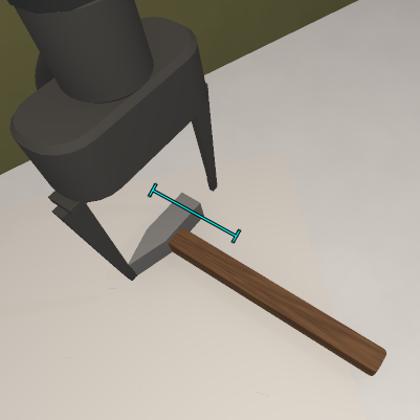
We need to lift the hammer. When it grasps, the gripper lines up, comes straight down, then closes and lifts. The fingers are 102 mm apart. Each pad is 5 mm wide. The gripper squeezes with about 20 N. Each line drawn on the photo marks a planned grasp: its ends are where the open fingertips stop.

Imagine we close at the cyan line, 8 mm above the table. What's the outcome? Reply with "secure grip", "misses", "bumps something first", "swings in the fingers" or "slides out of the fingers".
secure grip
